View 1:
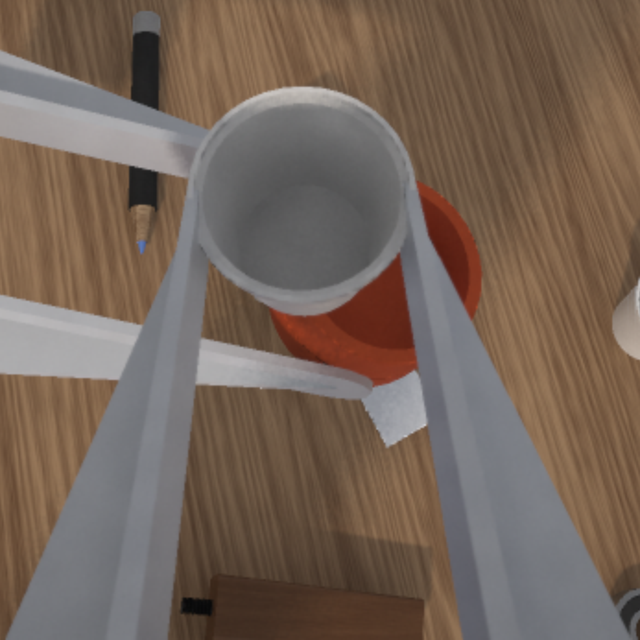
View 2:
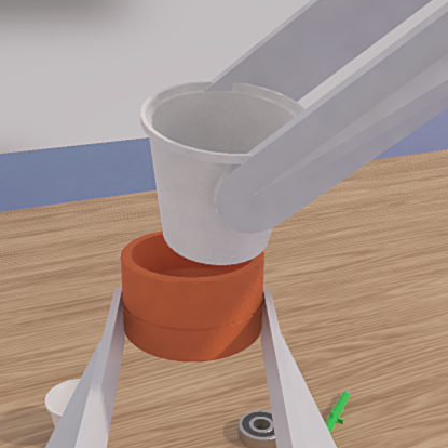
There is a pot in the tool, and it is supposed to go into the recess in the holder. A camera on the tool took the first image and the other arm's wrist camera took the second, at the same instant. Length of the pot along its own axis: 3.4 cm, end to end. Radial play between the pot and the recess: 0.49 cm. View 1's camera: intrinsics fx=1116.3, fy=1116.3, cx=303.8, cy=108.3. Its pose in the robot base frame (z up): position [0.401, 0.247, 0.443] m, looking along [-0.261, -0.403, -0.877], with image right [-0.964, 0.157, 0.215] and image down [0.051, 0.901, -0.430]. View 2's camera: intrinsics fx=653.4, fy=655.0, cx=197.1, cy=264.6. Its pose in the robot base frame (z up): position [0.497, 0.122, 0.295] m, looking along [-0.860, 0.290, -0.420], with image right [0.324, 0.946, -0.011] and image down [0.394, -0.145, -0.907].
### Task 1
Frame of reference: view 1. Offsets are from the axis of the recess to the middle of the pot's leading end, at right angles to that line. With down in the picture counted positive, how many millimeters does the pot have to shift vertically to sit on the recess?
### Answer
-3 mm

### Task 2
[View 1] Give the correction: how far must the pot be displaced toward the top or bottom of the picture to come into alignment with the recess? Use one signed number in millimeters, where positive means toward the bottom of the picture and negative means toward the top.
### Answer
-3 mm

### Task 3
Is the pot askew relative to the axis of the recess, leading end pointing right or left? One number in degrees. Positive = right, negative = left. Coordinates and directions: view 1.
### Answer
15

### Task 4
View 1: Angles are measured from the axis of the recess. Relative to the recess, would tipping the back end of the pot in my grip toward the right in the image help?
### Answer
Yes
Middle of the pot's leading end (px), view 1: (304, 247)
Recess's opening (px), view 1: (388, 264)
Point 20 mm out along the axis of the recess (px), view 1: (418, 236)
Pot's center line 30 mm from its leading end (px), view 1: (301, 198)
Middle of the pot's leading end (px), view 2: (215, 232)
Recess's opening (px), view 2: (192, 252)
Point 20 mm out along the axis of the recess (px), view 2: (192, 190)
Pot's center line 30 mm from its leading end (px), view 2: (224, 131)
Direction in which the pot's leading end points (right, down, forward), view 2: [-0.06, 0.79, 0.61]
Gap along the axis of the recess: 15 mm
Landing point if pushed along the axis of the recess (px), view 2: (215, 282)
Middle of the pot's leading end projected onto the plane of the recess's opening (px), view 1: (288, 267)

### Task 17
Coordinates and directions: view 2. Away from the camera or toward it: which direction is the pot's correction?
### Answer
Away from the camera.

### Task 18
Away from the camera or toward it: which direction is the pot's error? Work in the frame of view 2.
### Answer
Toward the camera.
